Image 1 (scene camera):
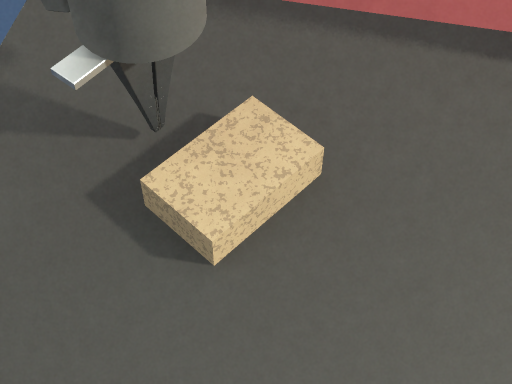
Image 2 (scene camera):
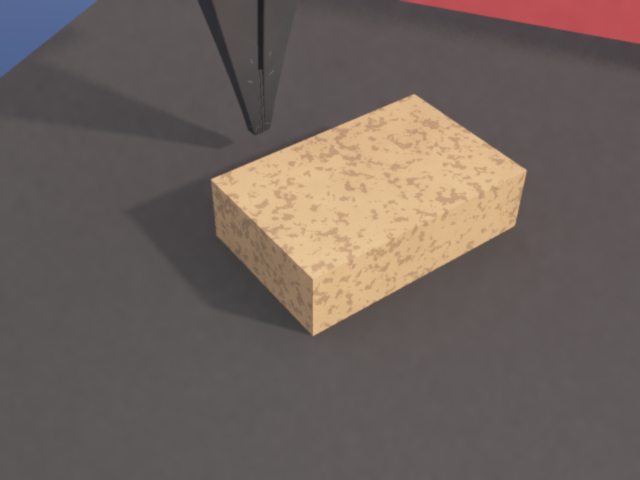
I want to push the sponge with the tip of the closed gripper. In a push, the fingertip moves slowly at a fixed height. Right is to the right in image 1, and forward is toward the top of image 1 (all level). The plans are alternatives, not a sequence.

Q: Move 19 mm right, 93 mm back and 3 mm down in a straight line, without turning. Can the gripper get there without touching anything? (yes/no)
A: no

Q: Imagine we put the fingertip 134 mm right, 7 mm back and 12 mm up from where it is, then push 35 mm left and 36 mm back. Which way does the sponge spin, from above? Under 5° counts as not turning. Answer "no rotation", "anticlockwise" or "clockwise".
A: clockwise

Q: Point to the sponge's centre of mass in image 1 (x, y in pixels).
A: (234, 176)

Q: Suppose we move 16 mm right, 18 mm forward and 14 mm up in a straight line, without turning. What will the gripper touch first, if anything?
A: Nothing

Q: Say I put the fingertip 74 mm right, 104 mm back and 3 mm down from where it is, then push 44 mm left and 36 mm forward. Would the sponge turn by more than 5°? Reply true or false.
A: true

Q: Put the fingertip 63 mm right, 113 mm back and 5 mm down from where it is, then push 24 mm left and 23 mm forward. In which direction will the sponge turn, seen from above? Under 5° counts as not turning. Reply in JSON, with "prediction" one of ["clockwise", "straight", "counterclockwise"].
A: {"prediction": "clockwise"}

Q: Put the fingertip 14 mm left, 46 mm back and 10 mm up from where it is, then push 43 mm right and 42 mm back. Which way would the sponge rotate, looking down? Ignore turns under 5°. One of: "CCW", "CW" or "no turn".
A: CCW

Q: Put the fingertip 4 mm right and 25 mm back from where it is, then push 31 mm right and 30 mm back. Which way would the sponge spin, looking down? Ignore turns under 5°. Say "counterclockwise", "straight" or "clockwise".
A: counterclockwise

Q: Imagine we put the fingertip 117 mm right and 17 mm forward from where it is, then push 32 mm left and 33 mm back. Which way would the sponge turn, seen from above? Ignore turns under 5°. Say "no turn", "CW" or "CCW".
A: no turn

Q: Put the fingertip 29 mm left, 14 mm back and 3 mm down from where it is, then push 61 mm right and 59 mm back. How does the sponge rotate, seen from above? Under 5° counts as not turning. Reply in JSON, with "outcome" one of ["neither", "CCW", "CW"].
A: {"outcome": "CCW"}
